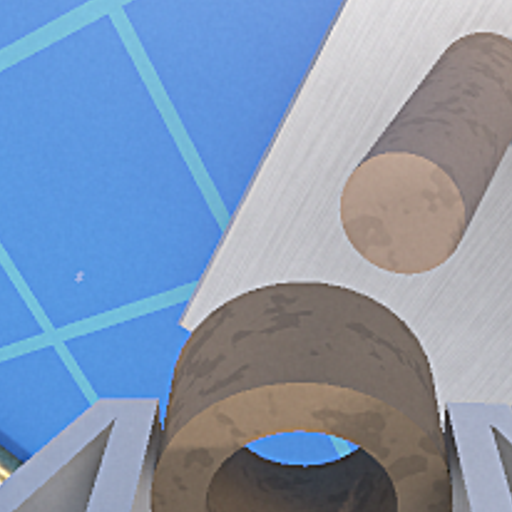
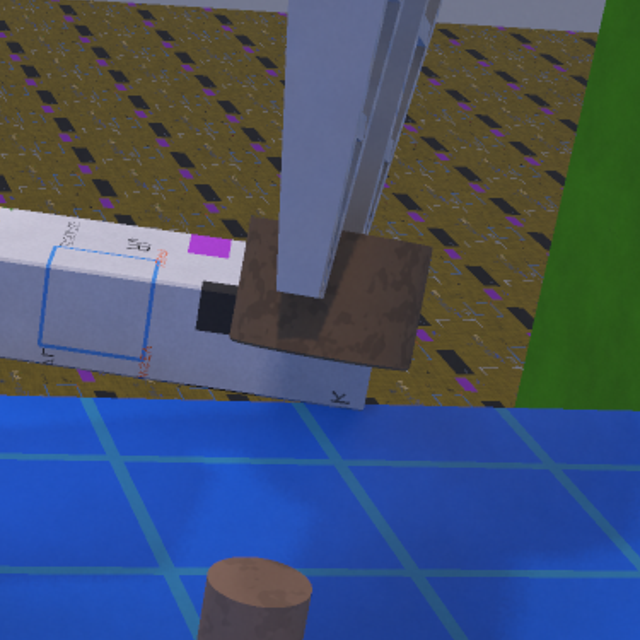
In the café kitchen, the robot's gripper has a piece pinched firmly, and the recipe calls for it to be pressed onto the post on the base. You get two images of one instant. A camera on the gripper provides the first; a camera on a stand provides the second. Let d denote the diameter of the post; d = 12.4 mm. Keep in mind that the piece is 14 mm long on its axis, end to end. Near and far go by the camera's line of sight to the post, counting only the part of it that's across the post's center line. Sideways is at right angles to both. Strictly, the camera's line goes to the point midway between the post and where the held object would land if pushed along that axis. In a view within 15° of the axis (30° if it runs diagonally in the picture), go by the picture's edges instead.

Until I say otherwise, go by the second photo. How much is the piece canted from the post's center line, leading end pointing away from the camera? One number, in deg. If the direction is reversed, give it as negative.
-19
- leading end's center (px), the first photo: (302, 398)
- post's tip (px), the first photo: (401, 215)
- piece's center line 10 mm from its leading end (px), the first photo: (301, 477)
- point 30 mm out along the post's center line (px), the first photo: (298, 381)
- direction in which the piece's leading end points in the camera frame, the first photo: [0.01, -0.61, 0.79]
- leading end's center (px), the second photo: (318, 355)
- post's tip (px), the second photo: (259, 581)
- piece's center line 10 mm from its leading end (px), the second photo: (335, 265)
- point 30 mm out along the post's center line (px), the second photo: (300, 343)
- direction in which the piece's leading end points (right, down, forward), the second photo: [-0.16, 0.98, 0.14]
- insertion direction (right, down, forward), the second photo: [-0.10, 0.89, 0.45]
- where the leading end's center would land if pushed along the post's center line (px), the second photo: (277, 585)
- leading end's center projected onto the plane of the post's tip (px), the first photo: (400, 236)
